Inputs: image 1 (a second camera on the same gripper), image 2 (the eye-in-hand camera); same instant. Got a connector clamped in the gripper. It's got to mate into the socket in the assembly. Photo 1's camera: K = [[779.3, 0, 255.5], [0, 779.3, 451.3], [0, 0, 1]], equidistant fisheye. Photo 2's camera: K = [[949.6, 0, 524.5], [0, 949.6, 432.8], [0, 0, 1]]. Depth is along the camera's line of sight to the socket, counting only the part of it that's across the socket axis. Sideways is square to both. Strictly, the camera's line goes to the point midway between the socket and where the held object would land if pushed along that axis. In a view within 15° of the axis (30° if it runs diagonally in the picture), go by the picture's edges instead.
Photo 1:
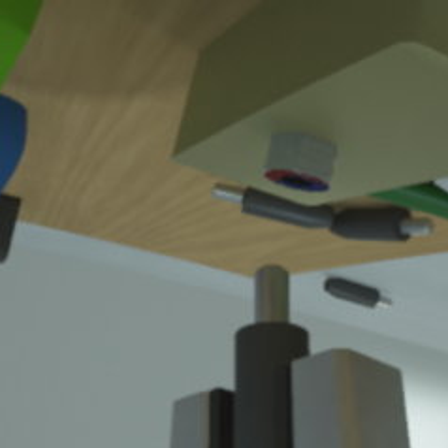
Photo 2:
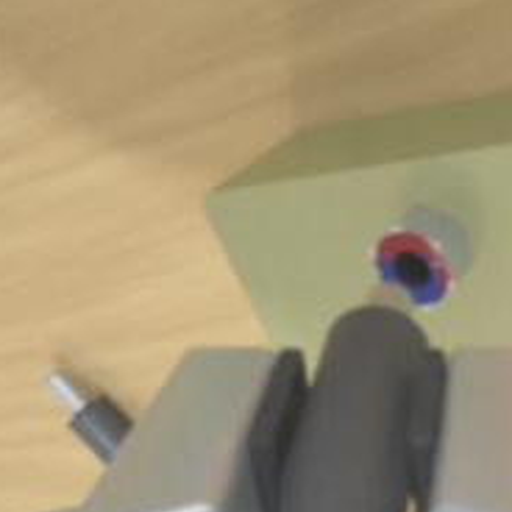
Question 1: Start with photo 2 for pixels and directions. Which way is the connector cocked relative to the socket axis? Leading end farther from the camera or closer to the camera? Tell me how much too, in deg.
farther, 17 degrees

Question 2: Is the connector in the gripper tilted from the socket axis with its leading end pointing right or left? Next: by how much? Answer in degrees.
left, 14 degrees

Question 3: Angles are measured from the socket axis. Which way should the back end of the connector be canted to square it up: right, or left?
It should be canted left.

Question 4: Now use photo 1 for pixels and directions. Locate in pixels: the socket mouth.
(296, 181)

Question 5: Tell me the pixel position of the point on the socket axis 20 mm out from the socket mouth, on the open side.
(271, 294)

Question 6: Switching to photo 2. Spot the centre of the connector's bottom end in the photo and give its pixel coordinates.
(389, 300)

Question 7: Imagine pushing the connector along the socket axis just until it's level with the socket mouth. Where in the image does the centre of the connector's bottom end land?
(453, 231)

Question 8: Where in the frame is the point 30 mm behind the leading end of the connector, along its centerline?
(351, 465)

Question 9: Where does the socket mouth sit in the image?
(411, 269)

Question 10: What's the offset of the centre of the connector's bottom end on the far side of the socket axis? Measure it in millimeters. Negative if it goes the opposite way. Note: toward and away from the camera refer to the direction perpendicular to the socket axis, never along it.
-9.5

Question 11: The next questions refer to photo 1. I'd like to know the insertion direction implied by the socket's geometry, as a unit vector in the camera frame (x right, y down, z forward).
[0.22, -0.97, -0.08]

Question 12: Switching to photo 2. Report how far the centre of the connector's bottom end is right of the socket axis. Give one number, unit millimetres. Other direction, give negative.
0.6

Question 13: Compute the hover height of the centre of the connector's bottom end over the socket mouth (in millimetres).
17.4 mm

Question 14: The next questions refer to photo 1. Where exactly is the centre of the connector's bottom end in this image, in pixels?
(271, 269)

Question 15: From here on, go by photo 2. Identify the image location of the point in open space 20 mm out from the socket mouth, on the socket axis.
(336, 350)

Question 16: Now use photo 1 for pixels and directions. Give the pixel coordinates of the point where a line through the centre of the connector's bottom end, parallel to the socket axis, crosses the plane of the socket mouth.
(295, 164)

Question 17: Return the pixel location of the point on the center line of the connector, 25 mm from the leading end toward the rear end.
(272, 426)
